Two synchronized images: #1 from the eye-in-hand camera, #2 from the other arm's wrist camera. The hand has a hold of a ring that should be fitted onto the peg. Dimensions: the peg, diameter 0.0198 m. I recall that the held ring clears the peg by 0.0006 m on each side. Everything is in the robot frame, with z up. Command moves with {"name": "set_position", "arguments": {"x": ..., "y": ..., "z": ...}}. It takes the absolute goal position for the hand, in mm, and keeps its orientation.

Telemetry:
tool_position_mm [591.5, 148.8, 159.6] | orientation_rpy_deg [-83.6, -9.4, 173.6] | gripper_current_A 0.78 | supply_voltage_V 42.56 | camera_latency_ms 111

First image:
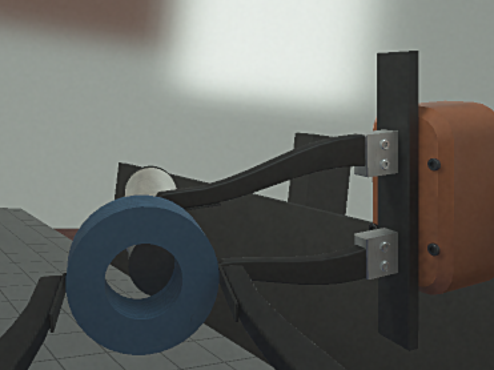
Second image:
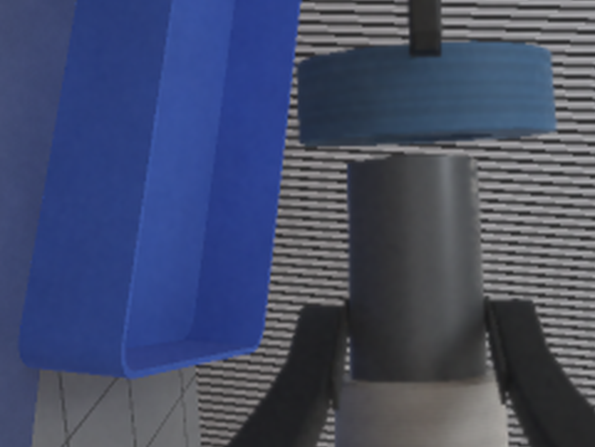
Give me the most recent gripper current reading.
0.78 A
